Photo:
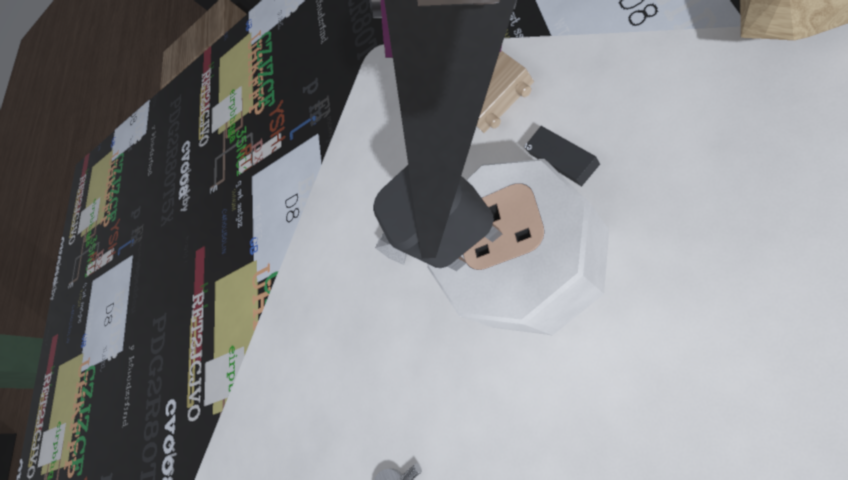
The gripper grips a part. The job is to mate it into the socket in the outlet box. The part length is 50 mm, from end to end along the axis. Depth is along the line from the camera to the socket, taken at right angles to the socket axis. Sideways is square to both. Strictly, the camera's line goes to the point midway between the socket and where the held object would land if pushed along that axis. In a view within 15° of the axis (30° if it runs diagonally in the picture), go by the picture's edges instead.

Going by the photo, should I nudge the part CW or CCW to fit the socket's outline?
Nudge it 19° CW.
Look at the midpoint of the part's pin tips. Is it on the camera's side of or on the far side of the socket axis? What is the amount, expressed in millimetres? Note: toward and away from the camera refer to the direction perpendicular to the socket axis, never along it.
Far side, 3.1 mm
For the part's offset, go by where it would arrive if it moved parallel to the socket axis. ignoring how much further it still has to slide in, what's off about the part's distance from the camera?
it's too far
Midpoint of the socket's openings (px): (497, 226)
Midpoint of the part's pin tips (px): (468, 235)
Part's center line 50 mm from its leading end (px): (411, 198)
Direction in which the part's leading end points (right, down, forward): [0.52, 0.29, 0.81]
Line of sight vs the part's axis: 32°
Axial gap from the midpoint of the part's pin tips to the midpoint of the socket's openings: 12.2 mm
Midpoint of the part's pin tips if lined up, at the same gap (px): (487, 218)
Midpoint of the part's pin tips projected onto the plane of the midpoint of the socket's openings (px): (479, 242)
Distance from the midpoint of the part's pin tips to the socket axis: 12.4 mm
